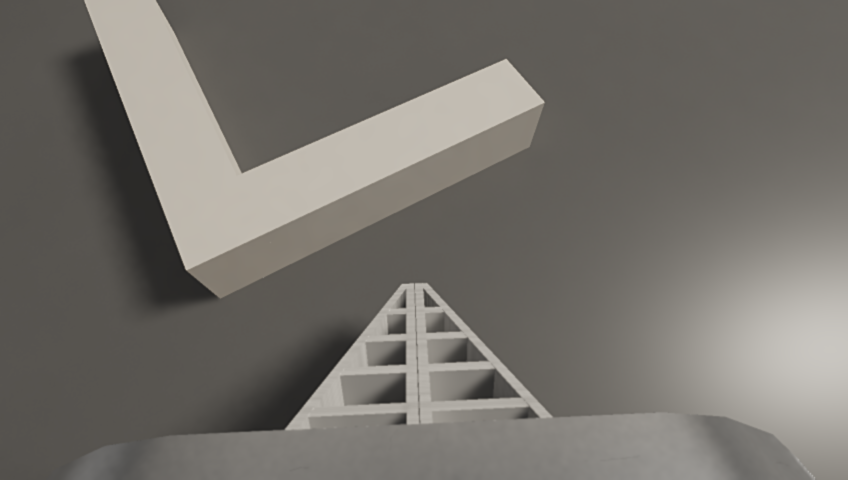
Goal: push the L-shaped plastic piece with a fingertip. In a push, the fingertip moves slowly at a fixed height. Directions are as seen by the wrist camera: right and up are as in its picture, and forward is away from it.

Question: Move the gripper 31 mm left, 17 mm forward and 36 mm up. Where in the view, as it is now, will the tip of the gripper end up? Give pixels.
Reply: (306, 167)

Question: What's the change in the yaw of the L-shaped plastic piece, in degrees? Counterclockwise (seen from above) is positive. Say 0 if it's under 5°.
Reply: 0

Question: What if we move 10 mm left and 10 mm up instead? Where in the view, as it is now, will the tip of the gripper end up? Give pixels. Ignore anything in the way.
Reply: (375, 264)

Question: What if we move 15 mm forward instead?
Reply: (416, 296)

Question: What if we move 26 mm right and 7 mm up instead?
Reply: (521, 277)

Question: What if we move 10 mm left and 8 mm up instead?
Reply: (373, 272)

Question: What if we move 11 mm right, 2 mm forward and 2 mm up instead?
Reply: (458, 295)
